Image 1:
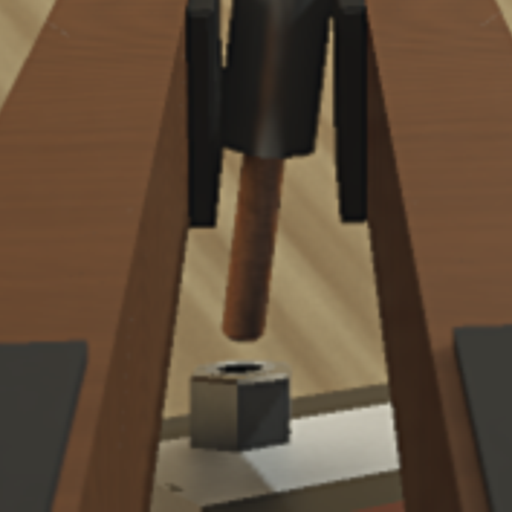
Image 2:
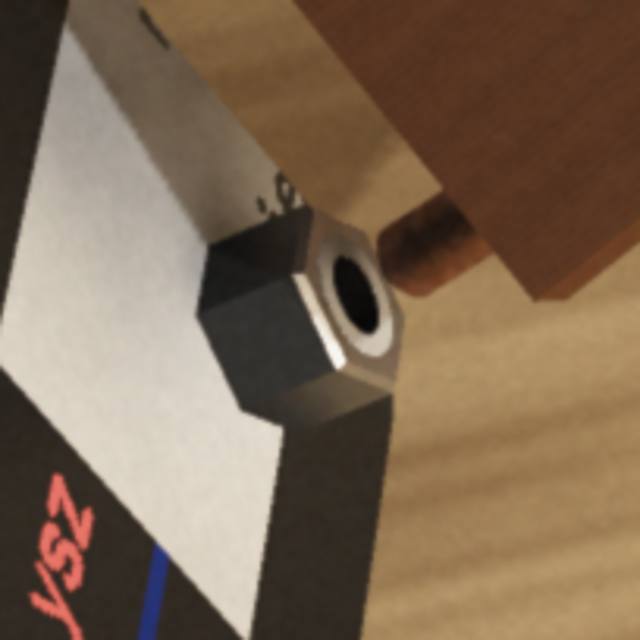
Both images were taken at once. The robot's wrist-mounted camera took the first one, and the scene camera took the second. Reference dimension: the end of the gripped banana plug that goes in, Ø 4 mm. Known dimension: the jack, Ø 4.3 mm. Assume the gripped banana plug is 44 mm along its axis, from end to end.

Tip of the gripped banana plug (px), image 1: [242, 337]
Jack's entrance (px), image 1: [240, 368]
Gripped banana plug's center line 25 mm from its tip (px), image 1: [274, 69]
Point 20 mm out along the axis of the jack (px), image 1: [238, 148]
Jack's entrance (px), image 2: [355, 295]
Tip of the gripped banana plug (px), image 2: [397, 267]
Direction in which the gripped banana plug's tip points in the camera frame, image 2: [-0.69, 0.45, 0.57]
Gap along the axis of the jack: 2.8 mm
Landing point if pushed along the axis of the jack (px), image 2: [349, 287]
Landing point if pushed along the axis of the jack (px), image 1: [242, 369]
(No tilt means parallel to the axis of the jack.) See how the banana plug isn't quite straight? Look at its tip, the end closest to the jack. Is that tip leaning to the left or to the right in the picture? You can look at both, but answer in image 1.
Left
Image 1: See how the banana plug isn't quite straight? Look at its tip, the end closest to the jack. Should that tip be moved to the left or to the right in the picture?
Right
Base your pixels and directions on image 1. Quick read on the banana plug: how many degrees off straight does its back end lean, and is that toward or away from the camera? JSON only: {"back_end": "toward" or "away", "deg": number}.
{"back_end": "toward", "deg": 9}
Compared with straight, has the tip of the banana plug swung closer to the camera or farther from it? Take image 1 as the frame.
farther
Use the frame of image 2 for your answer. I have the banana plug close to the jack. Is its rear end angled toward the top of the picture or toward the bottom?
Top
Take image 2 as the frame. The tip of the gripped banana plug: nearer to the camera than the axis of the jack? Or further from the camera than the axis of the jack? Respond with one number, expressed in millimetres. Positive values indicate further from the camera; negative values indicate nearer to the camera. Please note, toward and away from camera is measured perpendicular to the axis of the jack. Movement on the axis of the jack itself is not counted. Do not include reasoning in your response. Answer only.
-0.2
